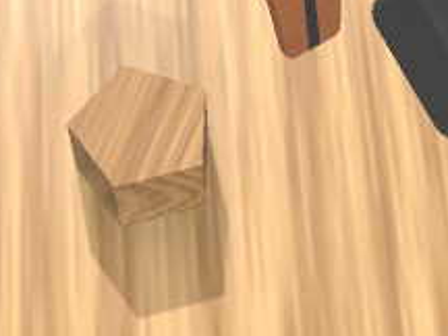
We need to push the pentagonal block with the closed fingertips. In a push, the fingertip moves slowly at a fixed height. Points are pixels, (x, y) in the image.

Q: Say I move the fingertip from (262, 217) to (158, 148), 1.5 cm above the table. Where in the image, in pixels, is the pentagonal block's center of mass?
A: (145, 147)

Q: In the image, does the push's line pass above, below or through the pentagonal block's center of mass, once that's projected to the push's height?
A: Through it

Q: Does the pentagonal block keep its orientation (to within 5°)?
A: Yes.
